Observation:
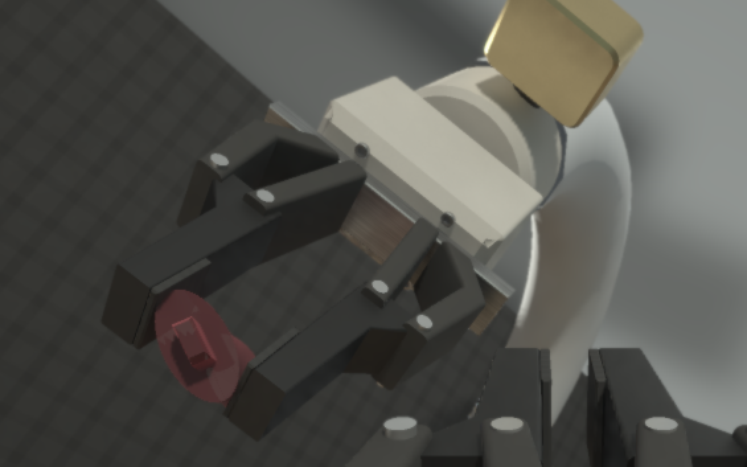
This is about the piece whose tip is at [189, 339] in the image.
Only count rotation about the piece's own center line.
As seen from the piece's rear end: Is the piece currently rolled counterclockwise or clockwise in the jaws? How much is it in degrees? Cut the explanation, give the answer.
25.0° counterclockwise
